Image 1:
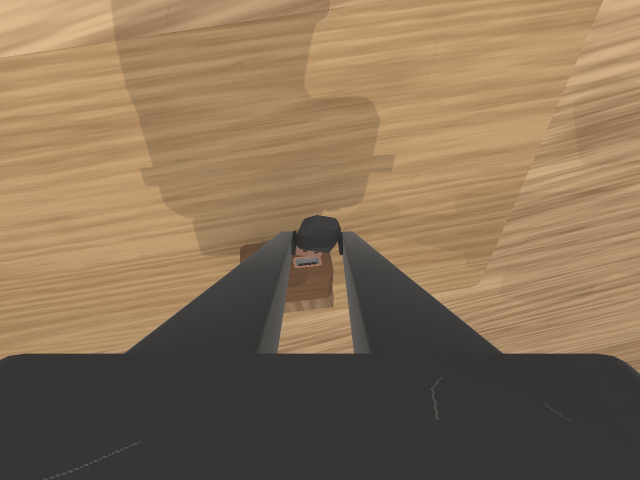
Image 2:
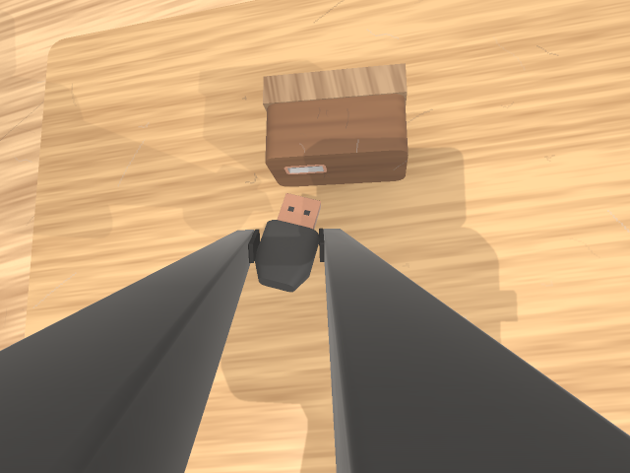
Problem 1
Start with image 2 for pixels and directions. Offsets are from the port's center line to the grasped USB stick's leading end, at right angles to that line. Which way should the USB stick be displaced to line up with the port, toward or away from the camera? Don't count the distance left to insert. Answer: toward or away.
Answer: away
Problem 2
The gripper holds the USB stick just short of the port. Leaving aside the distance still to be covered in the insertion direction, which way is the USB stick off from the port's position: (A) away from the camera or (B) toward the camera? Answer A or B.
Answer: B
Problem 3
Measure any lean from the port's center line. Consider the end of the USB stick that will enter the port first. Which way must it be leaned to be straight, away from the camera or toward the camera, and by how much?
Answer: Toward the camera, 12.8°
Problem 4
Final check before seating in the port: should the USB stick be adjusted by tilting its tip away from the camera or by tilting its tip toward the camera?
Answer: It should be adjusted by tilting its tip 12.8° toward the camera.
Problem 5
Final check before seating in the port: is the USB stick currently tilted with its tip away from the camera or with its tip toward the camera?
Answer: It is tilted with its tip 12.8° away from the camera.
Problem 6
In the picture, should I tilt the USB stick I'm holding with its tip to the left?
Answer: Yes
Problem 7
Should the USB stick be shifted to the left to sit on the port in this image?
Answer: No
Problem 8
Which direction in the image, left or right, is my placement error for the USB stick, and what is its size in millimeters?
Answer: Left, 0.6 mm
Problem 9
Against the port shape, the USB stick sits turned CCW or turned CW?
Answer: CW
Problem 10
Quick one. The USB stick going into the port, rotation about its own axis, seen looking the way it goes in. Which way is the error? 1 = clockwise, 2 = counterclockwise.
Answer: 1
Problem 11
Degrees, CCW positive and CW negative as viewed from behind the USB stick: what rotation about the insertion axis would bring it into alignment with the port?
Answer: 8.3°
